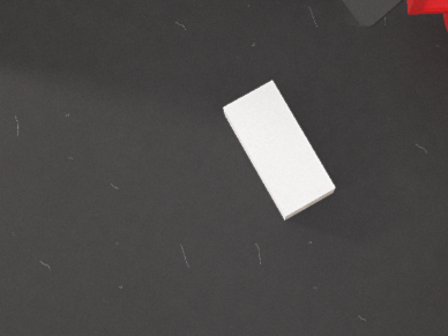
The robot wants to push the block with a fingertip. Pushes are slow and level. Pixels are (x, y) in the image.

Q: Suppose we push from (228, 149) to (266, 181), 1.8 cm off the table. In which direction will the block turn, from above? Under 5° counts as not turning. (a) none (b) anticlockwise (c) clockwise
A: b
